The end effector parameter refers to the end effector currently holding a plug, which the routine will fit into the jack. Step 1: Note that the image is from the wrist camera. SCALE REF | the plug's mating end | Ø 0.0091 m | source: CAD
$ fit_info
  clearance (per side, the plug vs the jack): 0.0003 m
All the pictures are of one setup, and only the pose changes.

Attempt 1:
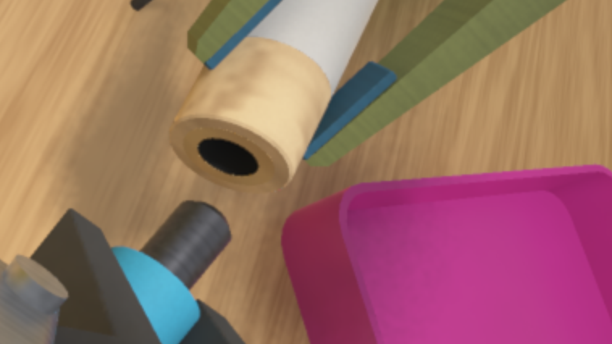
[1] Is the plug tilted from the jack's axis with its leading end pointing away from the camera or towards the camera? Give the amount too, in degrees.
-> Away, 2.9°
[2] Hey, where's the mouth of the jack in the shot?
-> [227, 157]
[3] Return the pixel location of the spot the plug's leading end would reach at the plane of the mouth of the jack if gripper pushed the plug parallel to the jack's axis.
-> [240, 155]

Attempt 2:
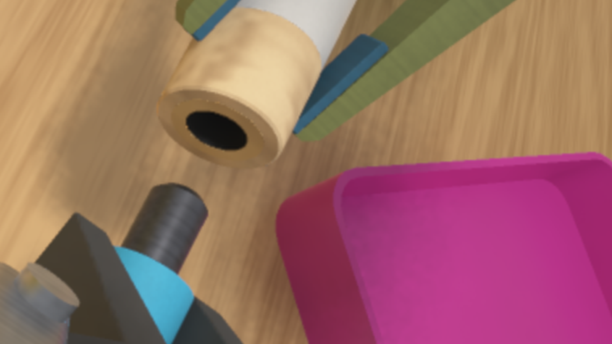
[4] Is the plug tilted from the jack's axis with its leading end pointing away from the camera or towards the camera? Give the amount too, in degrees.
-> 0.0°
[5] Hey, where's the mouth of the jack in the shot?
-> [216, 131]
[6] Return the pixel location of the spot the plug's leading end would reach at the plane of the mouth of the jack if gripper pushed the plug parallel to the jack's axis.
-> [216, 131]

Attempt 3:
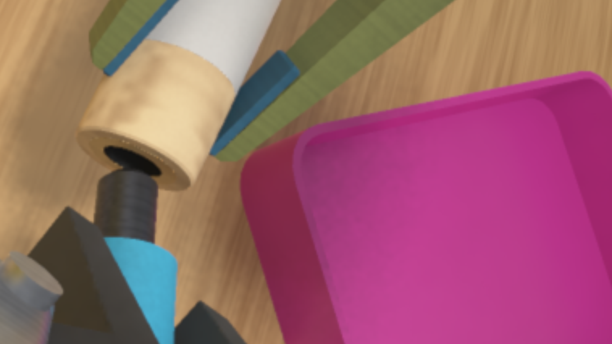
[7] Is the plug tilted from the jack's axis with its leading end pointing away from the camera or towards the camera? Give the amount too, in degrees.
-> Away, 17.0°
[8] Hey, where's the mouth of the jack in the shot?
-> [132, 161]
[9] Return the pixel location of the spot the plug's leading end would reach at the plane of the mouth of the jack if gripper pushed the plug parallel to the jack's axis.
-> [137, 160]
